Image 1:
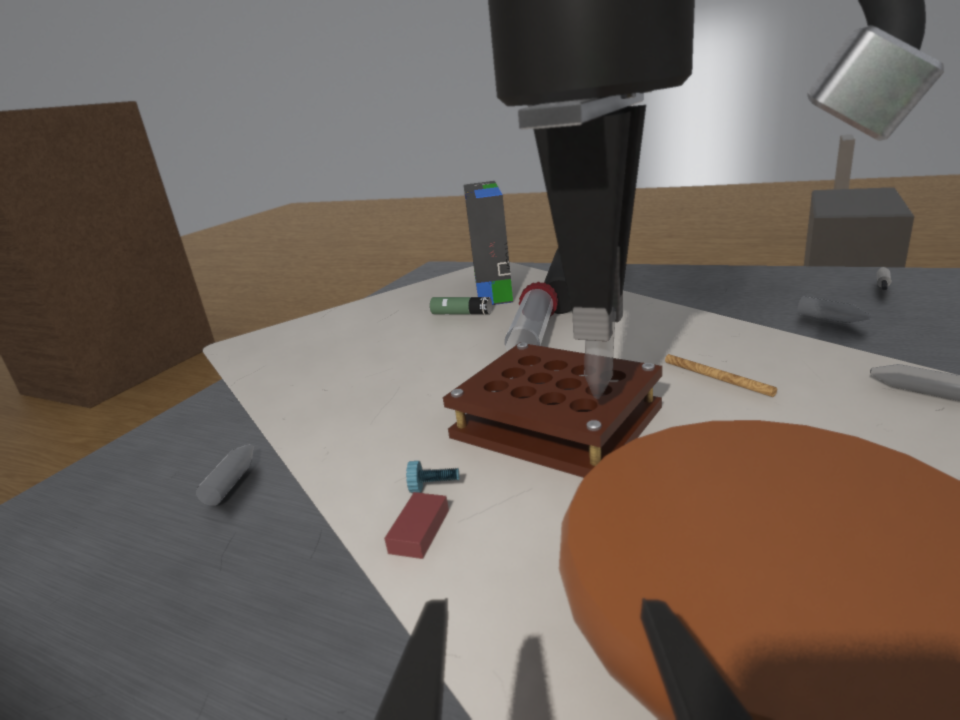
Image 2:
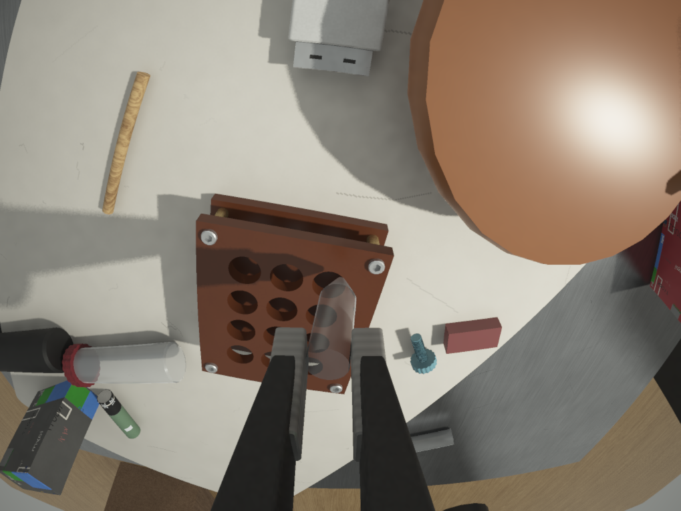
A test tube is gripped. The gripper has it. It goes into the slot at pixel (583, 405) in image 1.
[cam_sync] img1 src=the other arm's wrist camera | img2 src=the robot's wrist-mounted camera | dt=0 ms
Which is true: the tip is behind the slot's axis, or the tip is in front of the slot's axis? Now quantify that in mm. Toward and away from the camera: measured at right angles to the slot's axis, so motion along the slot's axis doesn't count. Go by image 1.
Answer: In front, 6.6 mm
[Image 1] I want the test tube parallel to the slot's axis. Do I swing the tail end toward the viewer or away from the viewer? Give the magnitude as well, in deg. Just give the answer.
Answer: Toward, 4°
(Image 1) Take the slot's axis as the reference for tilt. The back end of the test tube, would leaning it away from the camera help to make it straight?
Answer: No
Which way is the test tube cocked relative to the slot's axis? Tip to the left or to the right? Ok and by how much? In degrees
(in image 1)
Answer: Left, 4°
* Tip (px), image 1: x=597, y=397
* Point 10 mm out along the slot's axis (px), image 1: x=582, y=386
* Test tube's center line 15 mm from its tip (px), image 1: x=598, y=366
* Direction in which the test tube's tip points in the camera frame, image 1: [0.03, 0.93, 0.36]
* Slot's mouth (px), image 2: x=328, y=285
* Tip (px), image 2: x=340, y=280
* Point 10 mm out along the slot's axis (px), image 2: x=328, y=301
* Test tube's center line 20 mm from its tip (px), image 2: x=335, y=315
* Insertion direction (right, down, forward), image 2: [0.00, -0.55, 0.84]
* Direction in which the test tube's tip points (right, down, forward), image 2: [0.09, -0.50, 0.86]
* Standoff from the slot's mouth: 7.6 mm
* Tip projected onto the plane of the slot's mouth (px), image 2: x=340, y=268
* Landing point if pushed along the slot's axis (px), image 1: x=597, y=411
